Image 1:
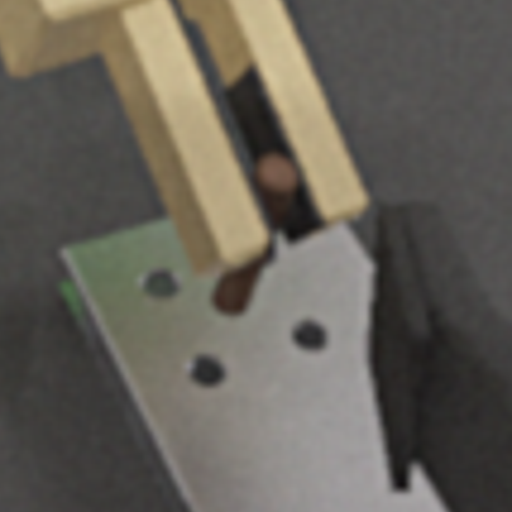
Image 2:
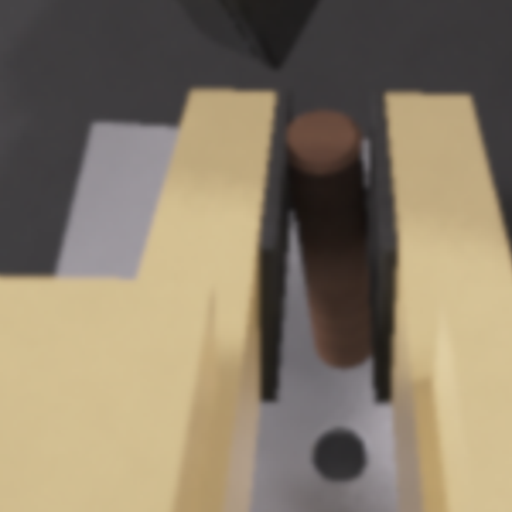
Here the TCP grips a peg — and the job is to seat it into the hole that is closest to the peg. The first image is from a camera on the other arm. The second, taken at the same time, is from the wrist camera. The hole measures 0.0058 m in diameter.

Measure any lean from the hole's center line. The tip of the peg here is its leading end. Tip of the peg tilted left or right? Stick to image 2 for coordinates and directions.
Right

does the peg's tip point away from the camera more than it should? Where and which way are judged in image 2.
no

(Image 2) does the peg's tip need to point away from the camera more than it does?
yes

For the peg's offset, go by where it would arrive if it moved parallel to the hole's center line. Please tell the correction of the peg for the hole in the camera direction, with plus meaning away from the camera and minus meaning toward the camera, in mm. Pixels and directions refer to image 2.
-3 mm

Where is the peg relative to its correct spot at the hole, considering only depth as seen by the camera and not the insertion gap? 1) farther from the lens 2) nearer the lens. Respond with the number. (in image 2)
1

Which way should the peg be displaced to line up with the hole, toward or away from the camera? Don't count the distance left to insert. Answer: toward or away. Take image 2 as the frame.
toward
